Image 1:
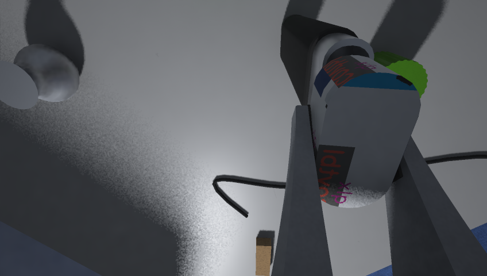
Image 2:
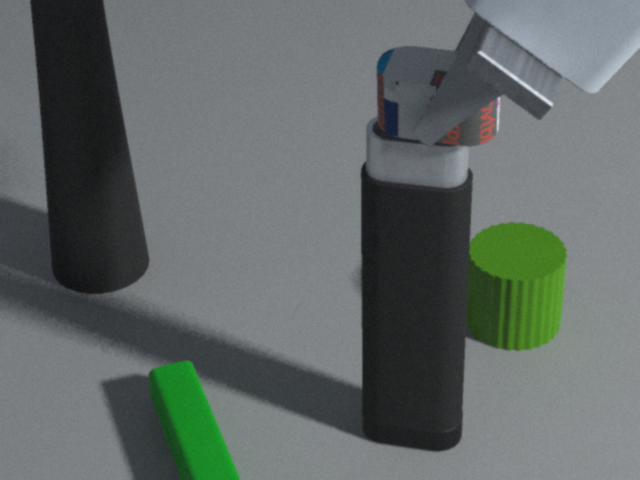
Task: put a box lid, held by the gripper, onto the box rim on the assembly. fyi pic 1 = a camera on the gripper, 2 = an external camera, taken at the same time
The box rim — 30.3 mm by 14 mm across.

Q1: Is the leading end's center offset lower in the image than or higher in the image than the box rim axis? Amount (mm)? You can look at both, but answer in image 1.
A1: Lower, 6 mm
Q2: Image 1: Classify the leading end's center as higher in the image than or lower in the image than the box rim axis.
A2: Lower
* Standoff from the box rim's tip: 3 mm
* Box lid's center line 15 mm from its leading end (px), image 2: (438, 80)
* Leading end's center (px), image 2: (437, 123)
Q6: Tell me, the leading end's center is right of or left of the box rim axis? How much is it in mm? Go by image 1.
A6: Left, 1 mm
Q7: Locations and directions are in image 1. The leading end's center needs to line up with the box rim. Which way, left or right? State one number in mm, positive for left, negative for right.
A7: -1
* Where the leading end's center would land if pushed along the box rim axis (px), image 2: (437, 134)
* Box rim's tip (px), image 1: (342, 92)
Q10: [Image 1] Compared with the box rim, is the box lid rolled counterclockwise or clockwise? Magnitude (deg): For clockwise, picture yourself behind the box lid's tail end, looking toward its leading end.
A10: Clockwise, 2.9 degrees
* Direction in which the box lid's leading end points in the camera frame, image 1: [0.11, -0.47, 0.88]
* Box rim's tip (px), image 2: (417, 130)
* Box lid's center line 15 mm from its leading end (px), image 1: (354, 140)
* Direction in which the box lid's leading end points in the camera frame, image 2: [0.04, 0.77, 0.64]
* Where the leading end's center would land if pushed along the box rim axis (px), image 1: (337, 111)
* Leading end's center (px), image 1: (340, 116)
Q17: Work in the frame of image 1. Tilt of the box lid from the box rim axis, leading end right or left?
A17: Right
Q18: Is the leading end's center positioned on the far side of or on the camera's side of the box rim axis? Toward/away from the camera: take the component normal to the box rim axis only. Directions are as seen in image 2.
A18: Camera's side
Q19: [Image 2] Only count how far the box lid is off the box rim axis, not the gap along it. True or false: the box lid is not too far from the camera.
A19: True
